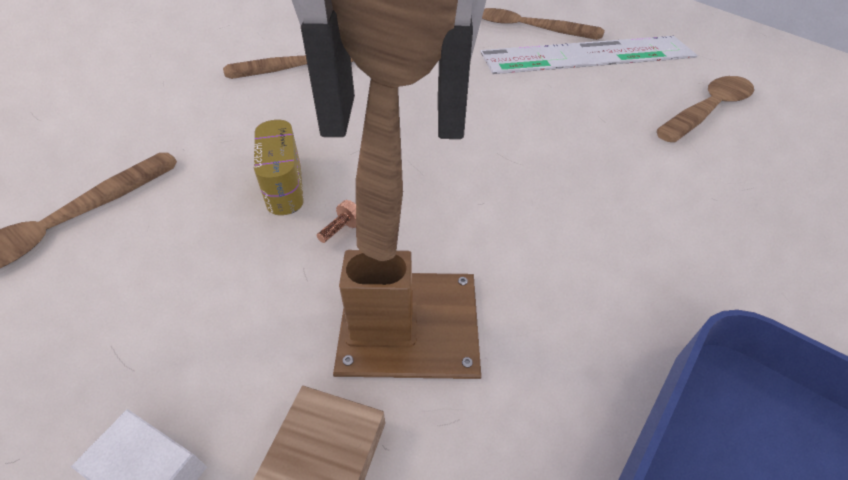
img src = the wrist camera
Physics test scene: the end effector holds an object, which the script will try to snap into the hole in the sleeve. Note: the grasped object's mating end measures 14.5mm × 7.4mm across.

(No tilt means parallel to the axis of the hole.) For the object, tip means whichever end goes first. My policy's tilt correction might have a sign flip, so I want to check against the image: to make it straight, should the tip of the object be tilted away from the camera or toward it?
The tip should be tilted toward the camera.
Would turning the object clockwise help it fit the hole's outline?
No.
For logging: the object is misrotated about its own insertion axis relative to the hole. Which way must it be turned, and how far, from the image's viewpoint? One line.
counterclockwise 20 degrees
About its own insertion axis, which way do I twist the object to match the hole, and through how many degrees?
Counterclockwise, through 20 degrees.
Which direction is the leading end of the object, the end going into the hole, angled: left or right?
left
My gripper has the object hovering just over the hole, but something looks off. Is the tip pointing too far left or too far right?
Too far left.
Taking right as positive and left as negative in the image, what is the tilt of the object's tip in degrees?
-5°
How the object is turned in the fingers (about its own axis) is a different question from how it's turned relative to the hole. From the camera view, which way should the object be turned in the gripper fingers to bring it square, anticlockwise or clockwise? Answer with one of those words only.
anticlockwise
